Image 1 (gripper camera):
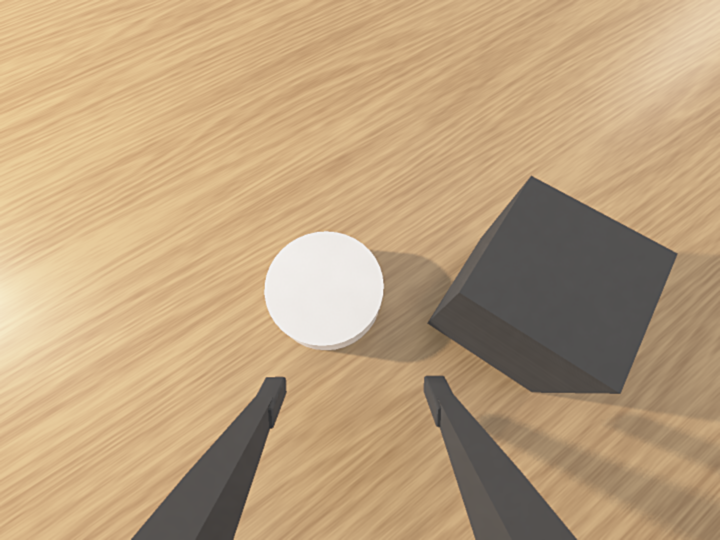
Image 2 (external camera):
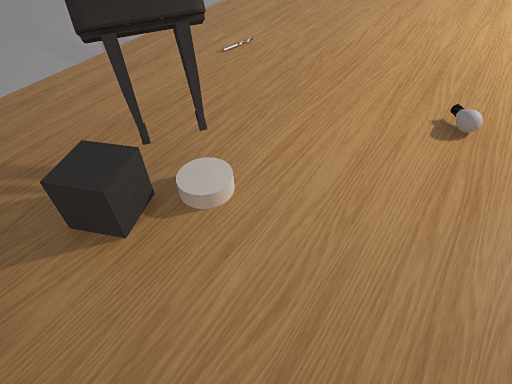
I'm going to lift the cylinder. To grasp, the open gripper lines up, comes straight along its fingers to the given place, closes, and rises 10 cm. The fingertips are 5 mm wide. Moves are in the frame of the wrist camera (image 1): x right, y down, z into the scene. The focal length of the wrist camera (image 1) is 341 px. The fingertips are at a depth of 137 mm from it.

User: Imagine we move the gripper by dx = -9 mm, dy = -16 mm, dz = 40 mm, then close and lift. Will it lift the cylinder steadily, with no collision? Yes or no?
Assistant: No
